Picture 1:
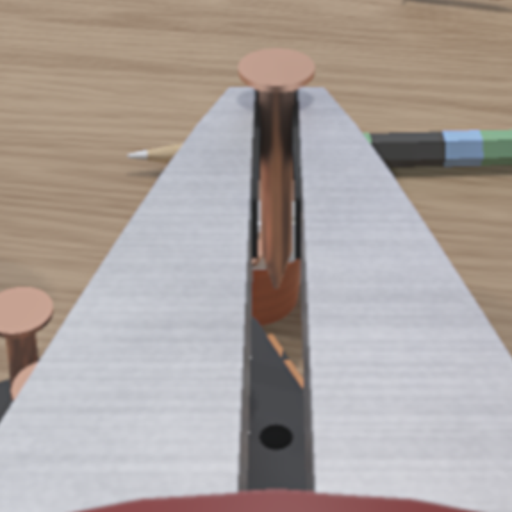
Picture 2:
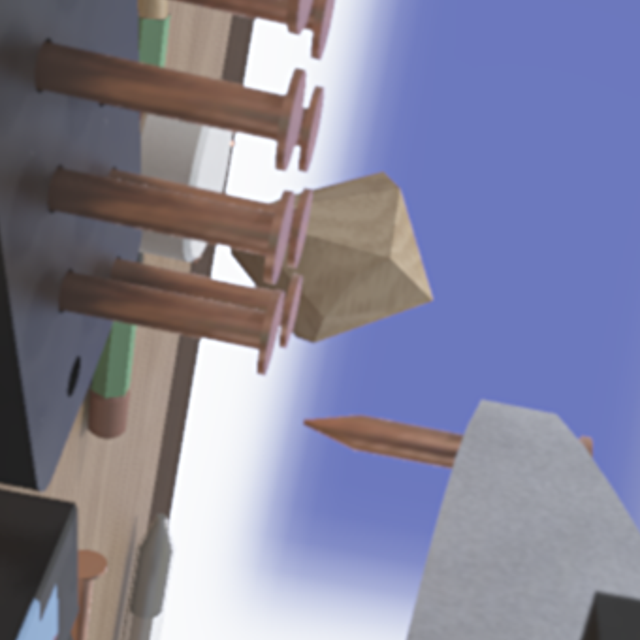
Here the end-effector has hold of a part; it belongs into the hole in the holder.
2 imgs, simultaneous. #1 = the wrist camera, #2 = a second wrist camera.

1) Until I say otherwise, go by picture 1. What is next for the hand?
It's lined up and straight, so slide it straight in.
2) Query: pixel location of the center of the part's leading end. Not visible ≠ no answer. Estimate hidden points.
(276, 287)
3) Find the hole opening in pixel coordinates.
(276, 437)
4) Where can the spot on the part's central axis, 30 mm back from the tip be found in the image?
(276, 110)
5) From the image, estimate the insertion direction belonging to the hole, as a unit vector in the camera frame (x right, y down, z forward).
[0.00, 0.91, 0.42]
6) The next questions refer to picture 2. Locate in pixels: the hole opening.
(74, 376)
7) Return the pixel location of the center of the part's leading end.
(303, 421)
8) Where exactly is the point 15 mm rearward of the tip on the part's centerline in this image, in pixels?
(418, 444)
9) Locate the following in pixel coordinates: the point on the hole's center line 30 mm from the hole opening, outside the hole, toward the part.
(309, 423)
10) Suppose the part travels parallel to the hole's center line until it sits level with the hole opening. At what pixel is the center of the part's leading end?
(74, 376)
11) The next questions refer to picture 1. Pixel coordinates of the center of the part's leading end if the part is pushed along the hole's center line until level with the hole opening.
(275, 437)
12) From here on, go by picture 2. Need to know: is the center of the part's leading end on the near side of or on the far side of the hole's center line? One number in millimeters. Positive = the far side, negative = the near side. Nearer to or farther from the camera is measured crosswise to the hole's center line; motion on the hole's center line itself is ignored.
0.0
